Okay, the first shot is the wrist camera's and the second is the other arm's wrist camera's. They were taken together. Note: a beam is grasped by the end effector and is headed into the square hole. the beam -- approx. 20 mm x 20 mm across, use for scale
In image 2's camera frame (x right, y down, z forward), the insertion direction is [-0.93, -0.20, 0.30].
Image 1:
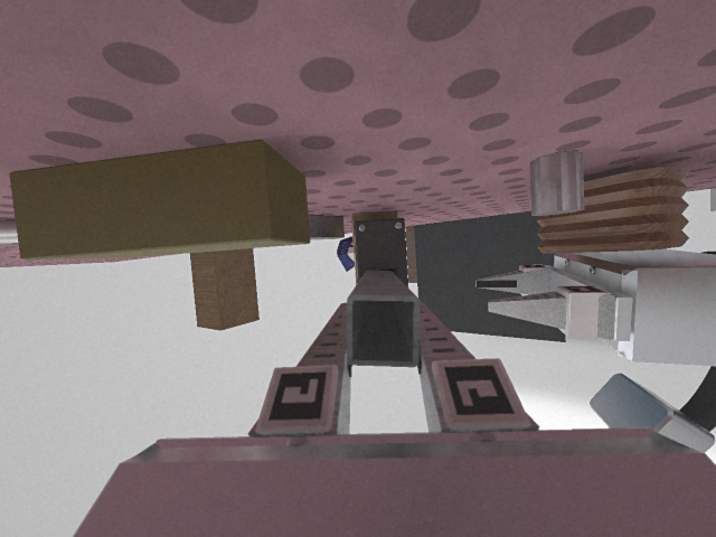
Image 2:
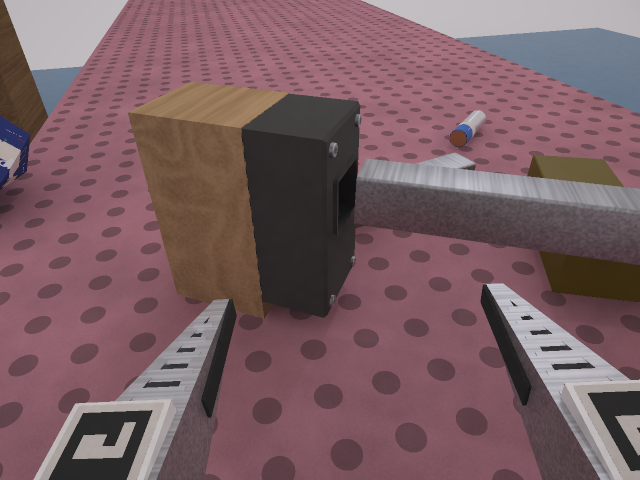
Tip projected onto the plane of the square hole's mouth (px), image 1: [378, 283]
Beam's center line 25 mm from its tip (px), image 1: [379, 287]

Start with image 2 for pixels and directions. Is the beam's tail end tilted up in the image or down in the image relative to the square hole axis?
Up

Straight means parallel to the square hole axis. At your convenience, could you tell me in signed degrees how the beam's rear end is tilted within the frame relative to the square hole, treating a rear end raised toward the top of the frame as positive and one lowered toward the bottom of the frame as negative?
+3°
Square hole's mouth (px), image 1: [384, 282]
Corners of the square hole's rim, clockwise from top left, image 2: [356, 157], [354, 205], [338, 232], [338, 182]

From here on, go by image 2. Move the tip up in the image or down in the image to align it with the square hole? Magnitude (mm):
Down, 2.3 mm

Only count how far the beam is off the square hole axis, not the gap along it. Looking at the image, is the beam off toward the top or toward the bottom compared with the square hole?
It's off toward the top of the image.
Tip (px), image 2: [360, 190]
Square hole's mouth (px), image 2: [347, 194]
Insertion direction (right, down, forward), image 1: [-0.04, -0.05, 1.00]
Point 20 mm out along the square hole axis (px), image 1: [388, 285]
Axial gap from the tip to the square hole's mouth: 3.6 mm
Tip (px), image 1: [379, 283]
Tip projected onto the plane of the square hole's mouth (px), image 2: [351, 189]

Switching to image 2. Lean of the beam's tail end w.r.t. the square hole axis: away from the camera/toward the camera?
Away

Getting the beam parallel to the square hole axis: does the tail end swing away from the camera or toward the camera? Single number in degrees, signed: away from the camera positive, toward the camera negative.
-6
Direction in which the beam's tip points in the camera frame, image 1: [0.07, -0.04, 1.00]

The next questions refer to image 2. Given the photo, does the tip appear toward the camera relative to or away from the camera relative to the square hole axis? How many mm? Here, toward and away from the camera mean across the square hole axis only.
Away, 4.0 mm

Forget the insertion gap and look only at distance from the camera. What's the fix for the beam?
Move it toward the camera.
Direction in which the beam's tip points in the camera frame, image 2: [-0.97, -0.15, 0.21]
